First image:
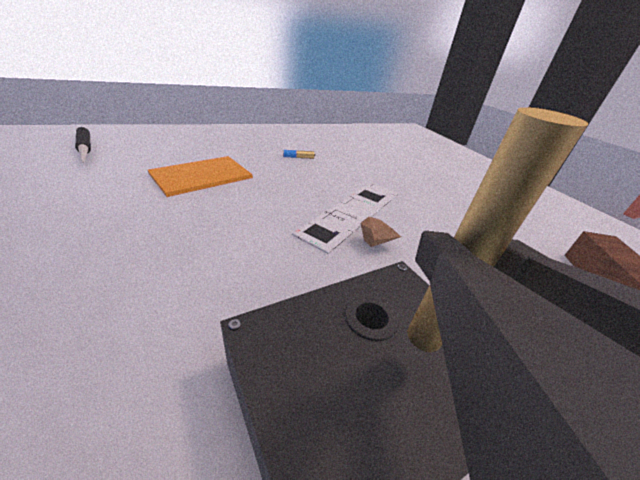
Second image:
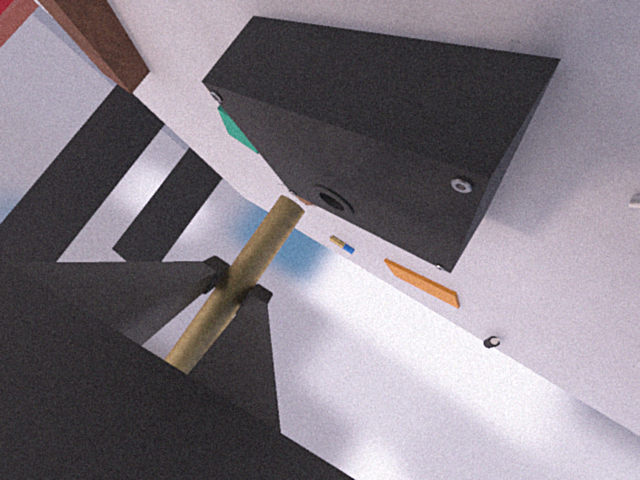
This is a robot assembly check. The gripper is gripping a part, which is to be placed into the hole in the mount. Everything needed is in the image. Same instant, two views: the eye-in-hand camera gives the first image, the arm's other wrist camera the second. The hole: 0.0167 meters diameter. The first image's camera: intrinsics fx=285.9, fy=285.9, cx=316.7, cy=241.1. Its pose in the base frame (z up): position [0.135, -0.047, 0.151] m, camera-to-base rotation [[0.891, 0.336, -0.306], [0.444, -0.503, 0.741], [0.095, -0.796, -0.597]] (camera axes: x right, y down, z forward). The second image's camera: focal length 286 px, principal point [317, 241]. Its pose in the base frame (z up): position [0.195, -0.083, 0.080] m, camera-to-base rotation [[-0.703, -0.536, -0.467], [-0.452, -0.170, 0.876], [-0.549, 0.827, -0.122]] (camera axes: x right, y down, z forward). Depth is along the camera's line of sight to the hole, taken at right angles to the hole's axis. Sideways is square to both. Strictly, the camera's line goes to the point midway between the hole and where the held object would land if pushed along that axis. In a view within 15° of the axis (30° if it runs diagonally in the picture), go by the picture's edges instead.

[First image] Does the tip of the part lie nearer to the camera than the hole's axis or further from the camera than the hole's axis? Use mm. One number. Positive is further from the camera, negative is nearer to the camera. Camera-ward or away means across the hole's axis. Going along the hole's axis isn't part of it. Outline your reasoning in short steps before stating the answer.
The first image: leading end at [424, 336], hole at [372, 315]
The second image: leading end at [292, 204], hole at [331, 202]
Let g be the gap along the axis, d the offset away from the first image's camera, and s the offset to the right in the first image
s ≈ 23.5 mm
In the first image it looks -0.6 mm out along the axis: 0.66 g + 0.74 d - 0.09 s = -0.6
In the second image it looks 10.5 mm out along the axis: 0.97 g + 0.23 d - 0.13 s = 10.5
Solving: g = 17.1 mm, d = -13.2 mm
Final answer: -13.2

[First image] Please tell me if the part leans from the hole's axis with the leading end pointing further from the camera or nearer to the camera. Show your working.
Leading end at [424, 336]
50 mm back along its center line: [480, 239]
If it were straight, that would be at [478, 235]
The difference has a component of 2.3 px nearer to the camera
At about 1.64 px/mm, that's 2.3 / 1.64 = 1.4 mm
Its tail end leans asin(1.4 / 50) = 2° that way, so its leading end points further from the camera
Final answer: further

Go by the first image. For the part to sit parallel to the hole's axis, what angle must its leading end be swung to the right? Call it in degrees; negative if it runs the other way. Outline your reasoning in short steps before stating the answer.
Leading end at [424, 336]
50 mm back along its center line: [480, 239]
If it were straight, that would be at [478, 235]
The difference has a component of 3.0 px to the right
At about 3.82 px/mm, that's 3.0 / 3.82 = 0.8 mm
Its tail end leans asin(0.8 / 50) = 1° that way, so its leading end points to the left
Final answer: 1
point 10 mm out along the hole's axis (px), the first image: [376, 301]
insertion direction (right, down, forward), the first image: [-0.10, 0.80, 0.60]
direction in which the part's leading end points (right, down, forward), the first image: [-0.10, 0.78, 0.62]
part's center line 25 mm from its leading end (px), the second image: [260, 249]
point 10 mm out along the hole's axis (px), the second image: [321, 217]
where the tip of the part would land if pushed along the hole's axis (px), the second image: [313, 173]
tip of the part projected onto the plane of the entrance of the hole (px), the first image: [411, 360]
